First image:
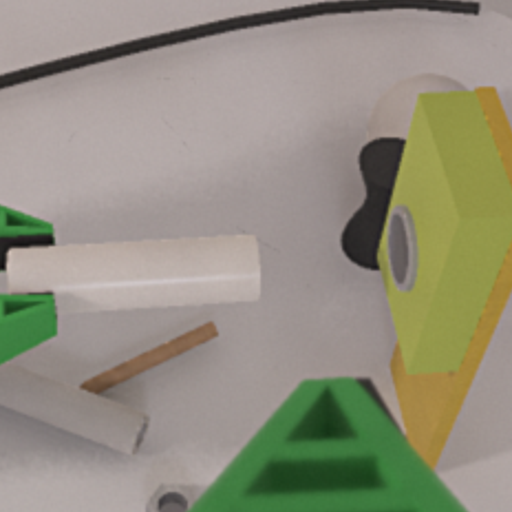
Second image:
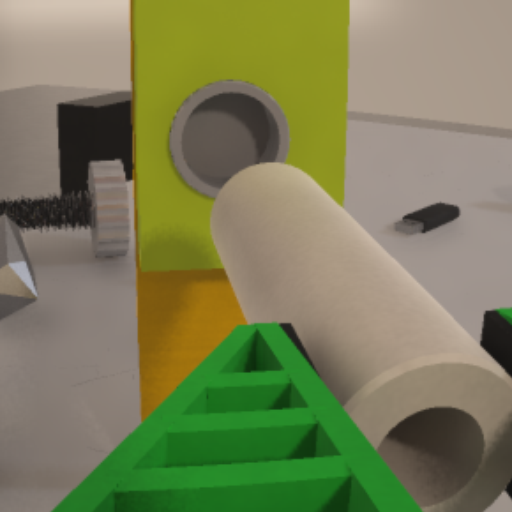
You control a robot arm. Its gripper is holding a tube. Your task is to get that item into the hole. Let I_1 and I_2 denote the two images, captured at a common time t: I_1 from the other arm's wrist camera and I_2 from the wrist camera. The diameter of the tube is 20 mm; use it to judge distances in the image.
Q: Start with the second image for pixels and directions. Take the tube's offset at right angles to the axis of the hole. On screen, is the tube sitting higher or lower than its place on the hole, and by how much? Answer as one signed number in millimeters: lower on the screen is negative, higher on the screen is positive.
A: -5.0 mm
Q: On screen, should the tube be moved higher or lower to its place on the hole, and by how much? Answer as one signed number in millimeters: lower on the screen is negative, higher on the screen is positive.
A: +5.0 mm
